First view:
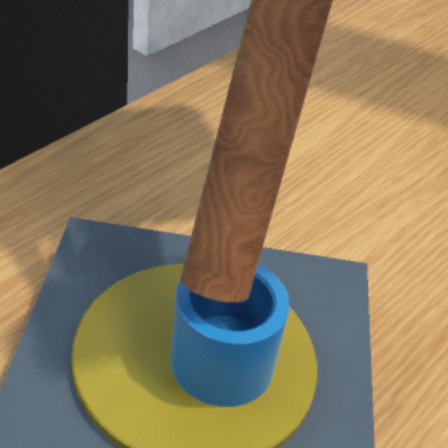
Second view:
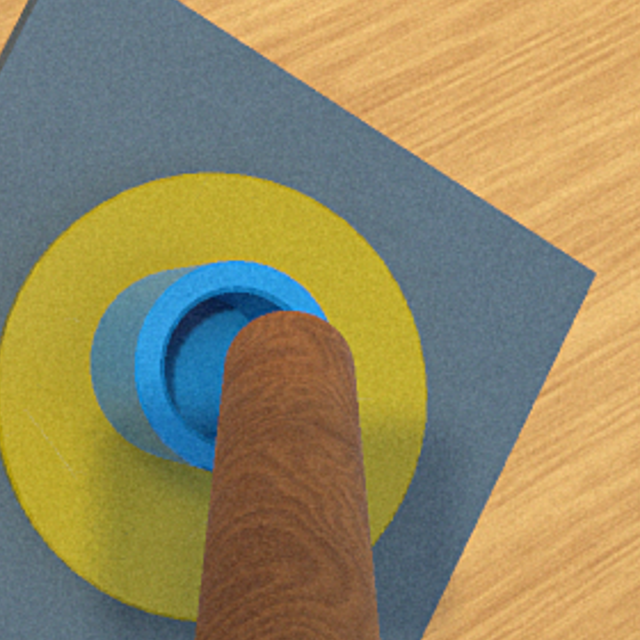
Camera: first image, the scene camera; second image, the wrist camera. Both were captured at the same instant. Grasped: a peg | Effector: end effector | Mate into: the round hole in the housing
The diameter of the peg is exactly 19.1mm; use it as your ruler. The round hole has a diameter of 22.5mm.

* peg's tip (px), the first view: (214, 286)
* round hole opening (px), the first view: (232, 297)
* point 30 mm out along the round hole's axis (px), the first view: (245, 218)
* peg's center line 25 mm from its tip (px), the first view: (237, 200)
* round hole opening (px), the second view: (239, 368)
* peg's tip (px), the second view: (289, 372)
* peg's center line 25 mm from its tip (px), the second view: (289, 445)
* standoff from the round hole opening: 6 mm
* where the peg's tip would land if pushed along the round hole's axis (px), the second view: (277, 371)
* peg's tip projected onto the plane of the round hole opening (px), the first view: (212, 300)
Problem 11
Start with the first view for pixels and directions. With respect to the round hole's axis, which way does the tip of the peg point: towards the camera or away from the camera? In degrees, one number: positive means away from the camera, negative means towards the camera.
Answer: -28
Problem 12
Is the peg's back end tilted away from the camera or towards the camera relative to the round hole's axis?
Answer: away
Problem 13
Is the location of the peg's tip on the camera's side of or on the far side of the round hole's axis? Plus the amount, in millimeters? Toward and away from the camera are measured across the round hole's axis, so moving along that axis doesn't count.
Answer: 2 mm to the camera's side
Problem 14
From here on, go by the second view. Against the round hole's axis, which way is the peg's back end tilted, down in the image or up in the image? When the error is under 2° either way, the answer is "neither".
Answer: down
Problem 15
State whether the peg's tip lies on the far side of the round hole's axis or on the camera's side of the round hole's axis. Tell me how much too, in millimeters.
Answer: 6 mm to the far side
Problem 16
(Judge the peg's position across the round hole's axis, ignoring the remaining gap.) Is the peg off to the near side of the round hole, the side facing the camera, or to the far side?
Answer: far
